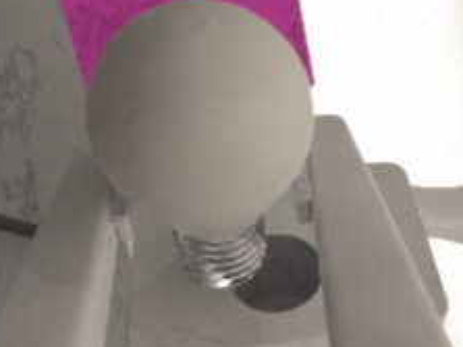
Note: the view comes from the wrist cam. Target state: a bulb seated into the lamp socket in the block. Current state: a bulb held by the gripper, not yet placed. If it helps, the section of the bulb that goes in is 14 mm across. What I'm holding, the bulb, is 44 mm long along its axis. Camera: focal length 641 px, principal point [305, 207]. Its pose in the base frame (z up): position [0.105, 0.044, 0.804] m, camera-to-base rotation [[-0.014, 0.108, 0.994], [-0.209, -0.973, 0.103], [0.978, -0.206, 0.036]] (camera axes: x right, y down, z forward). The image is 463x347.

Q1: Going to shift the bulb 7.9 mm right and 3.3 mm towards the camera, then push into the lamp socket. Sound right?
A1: No. Tilt the bulb's tail end 2 deg left and 4 deg away from the camera, pivoting on its leading end. Then make that move, and guide it straight in.

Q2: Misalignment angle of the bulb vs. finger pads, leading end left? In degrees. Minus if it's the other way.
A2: 3

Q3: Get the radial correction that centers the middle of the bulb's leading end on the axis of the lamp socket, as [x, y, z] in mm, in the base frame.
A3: [-1.3, -3.0, 7.9]
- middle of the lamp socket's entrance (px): [275, 271]
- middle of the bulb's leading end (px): [223, 253]
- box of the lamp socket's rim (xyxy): [228, 234, 323, 312]
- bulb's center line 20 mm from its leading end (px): [211, 172]
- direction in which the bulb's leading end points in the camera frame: [-0.02, 0.61, 0.79]
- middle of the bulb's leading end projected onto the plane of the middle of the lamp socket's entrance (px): [225, 263]
